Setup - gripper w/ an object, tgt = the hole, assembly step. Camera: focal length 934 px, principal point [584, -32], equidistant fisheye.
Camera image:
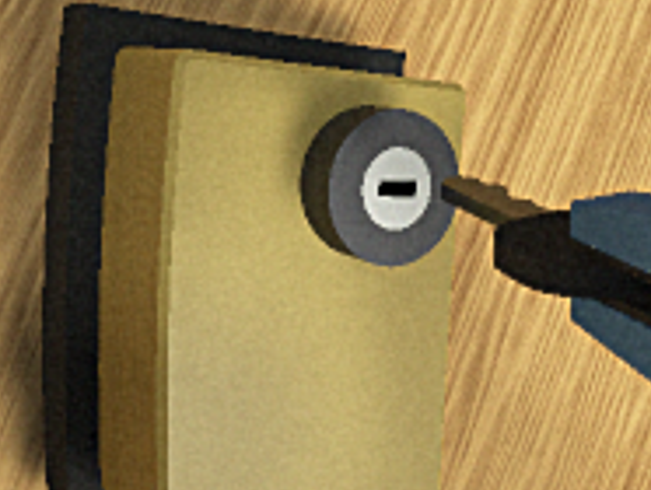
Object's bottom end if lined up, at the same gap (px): [454, 200]
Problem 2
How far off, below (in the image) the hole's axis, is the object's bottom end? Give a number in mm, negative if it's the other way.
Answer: -2.3
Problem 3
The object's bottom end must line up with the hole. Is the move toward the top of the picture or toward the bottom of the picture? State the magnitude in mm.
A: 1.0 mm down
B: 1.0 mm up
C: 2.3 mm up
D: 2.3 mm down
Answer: D
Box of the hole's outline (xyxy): [377, 179, 416, 197]
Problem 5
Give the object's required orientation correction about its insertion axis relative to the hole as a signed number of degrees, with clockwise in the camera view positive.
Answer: 9.7°
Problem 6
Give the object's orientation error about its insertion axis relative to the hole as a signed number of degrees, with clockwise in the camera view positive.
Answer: -9.7°
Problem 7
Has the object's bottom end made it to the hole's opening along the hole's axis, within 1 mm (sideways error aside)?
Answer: No
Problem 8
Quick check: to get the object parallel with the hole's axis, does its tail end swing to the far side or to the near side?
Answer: Far side
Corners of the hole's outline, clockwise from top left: [379, 179], [416, 180], [415, 197], [377, 196]
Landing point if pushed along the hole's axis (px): [396, 173]
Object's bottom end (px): [453, 184]
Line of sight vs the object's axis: 29.0°
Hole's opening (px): [397, 188]
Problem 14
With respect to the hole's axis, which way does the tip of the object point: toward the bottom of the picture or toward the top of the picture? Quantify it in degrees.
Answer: Up, 7.3°
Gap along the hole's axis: 14.1 mm
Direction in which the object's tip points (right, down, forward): [-0.56, -0.01, 0.83]
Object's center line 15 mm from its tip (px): [505, 208]
